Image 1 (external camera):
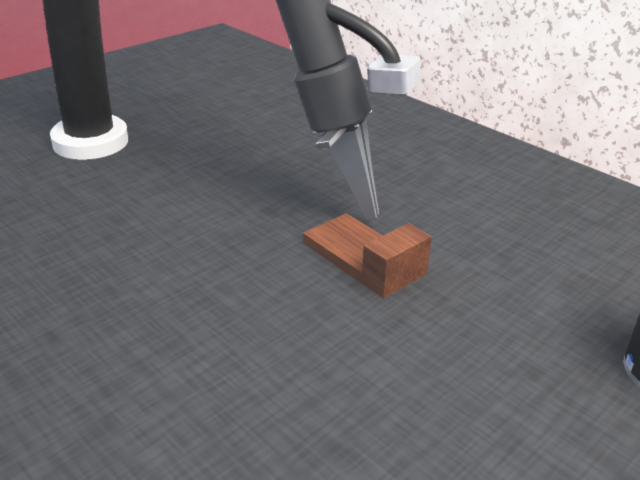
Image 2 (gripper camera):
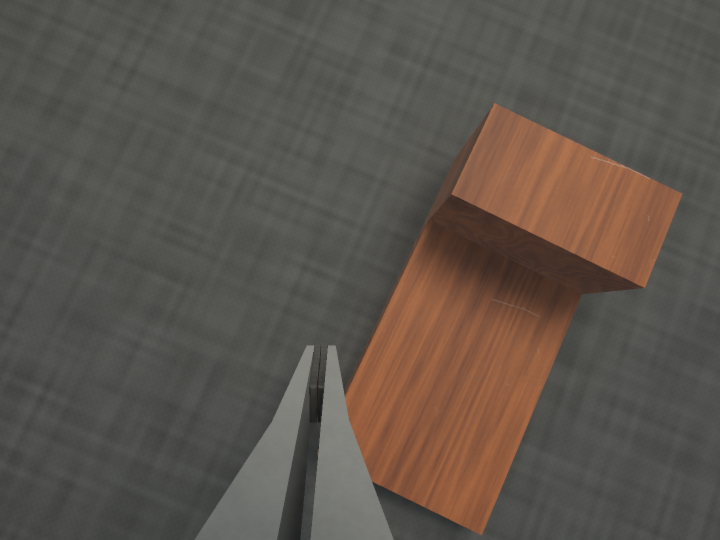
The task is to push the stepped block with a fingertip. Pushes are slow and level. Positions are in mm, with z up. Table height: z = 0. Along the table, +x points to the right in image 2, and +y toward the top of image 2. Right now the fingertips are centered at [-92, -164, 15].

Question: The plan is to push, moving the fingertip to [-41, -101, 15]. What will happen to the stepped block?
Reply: It slides, and turns clockwise by about 25° (seen from above).
